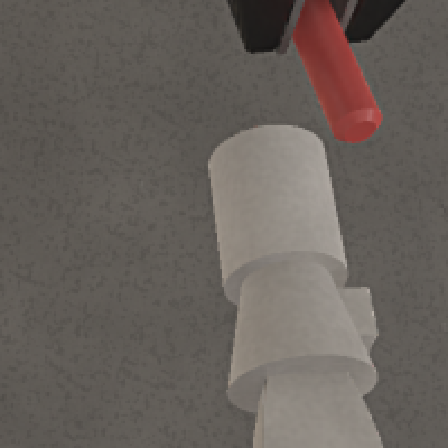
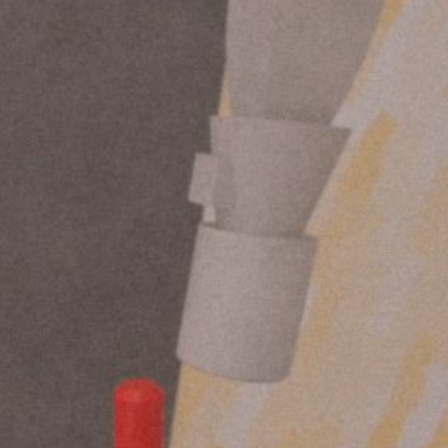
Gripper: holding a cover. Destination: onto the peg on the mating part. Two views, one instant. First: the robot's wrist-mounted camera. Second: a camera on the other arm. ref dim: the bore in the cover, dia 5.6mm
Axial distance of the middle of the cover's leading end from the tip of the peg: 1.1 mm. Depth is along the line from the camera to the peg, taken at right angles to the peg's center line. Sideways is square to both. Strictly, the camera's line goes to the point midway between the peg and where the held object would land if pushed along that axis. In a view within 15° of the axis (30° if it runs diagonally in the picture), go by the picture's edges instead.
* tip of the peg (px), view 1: (360, 132)
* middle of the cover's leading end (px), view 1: (266, 158)
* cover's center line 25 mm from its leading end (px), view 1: (301, 385)
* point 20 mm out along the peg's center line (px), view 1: (432, 296)
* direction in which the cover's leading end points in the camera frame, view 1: [-0.05, -0.86, 0.50]
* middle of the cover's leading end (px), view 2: (231, 364)
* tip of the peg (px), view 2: (138, 384)
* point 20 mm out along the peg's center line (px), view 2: (142, 195)
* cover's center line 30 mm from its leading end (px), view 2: (289, 72)
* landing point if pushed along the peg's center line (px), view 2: (230, 373)
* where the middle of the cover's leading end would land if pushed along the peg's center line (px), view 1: (263, 150)

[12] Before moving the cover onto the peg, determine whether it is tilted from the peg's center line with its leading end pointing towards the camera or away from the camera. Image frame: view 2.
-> towards

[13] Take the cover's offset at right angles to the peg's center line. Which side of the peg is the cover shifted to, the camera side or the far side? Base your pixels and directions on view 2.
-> The far side, 4.3 mm.

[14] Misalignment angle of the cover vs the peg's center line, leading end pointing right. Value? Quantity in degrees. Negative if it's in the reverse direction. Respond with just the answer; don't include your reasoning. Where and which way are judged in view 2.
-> -7

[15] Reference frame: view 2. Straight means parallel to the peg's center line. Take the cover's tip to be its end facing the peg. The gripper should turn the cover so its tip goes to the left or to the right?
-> So the tip goes to the right.
